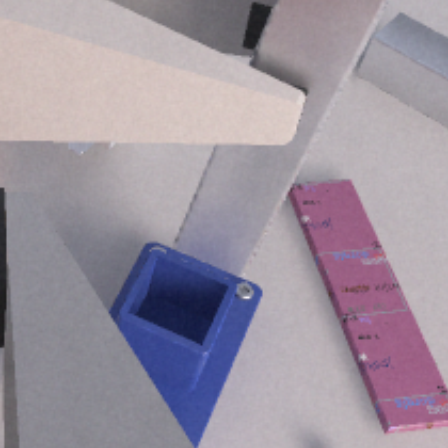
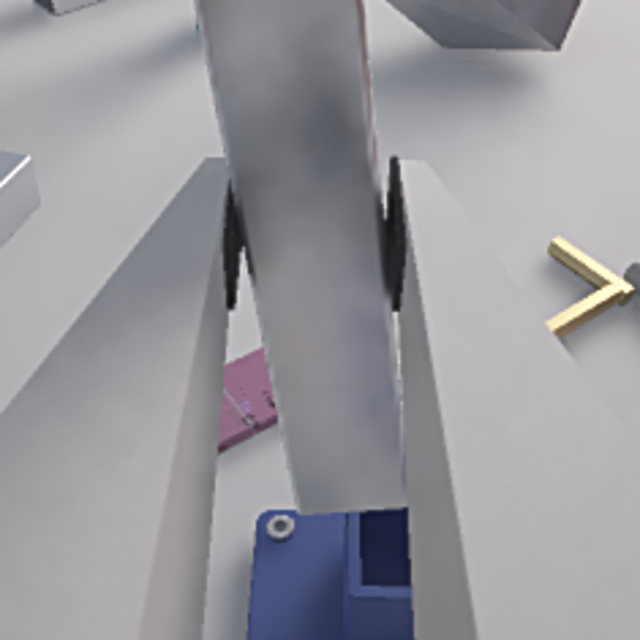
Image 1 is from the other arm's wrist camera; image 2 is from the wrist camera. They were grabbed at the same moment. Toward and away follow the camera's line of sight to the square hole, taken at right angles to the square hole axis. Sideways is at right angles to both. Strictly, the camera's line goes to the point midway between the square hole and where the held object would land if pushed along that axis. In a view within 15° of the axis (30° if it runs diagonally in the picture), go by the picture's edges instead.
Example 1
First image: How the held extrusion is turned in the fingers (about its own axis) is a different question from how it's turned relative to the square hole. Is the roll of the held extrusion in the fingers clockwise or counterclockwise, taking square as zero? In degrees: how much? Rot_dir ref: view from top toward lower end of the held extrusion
0 deg
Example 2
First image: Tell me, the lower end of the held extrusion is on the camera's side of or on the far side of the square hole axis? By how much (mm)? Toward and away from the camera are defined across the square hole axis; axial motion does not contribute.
12.3 mm to the far side
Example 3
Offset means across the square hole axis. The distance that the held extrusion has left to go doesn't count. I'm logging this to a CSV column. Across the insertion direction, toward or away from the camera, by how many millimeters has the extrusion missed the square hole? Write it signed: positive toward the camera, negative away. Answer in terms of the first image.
-12.3
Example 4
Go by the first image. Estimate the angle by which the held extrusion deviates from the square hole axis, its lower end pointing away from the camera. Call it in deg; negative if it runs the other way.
-7
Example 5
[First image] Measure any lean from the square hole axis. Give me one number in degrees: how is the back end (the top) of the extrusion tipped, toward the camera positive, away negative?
-7°
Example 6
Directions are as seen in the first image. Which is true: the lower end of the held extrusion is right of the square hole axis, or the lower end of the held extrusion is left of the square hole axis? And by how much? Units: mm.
4.6 mm right
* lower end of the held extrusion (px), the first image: (218, 238)
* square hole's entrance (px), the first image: (179, 299)
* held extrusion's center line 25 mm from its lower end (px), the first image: (249, 173)
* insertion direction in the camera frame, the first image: [-0.02, 0.59, 0.80]
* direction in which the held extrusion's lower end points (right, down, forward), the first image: [-0.13, 0.66, 0.74]
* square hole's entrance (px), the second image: (416, 533)
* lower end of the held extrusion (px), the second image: (352, 465)
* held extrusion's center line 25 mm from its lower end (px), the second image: (337, 364)
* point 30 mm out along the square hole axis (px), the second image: (430, 430)
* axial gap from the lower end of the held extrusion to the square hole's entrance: 15.6 mm
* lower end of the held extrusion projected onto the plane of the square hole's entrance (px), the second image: (349, 516)
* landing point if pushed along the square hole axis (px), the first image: (206, 270)
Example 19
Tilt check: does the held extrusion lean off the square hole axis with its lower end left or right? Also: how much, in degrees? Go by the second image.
8 deg right
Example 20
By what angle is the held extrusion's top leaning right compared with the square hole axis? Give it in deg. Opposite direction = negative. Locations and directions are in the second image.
-8
